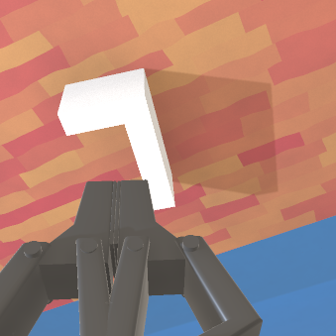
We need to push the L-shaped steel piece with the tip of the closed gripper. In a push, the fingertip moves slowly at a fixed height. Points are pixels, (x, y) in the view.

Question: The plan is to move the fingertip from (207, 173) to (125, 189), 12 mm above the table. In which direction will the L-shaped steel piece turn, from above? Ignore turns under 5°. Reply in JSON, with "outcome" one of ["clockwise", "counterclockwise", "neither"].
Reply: {"outcome": "clockwise"}
